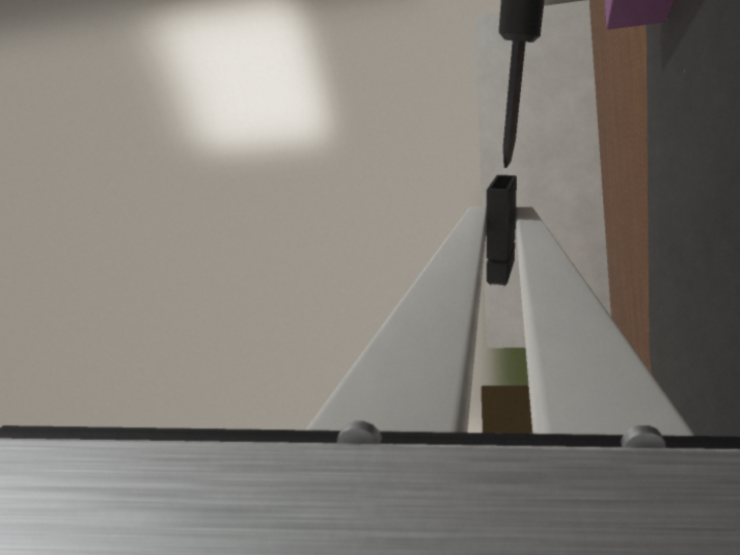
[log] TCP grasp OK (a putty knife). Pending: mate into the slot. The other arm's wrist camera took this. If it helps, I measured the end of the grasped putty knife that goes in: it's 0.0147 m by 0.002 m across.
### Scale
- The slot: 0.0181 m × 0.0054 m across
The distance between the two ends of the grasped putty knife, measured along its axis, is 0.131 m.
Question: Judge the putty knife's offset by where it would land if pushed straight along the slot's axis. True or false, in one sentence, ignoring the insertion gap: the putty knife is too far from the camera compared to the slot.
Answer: True, it is too far from the camera.
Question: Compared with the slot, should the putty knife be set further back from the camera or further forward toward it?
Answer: Further forward
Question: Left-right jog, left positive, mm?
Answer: 1.7 mm
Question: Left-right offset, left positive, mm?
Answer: -1.7 mm
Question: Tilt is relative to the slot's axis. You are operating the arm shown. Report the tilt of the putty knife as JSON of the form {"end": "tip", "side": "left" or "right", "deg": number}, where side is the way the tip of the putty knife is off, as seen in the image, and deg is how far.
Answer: {"end": "tip", "side": "left", "deg": 4.2}
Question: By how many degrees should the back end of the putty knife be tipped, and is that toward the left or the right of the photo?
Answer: 4.2°, toward the left.
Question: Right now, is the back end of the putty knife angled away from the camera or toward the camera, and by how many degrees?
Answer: Toward the camera, 3.3 degrees
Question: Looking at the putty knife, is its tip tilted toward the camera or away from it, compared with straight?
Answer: away
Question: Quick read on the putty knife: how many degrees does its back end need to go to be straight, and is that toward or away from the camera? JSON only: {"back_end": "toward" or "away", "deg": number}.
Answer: {"back_end": "away", "deg": 3.3}
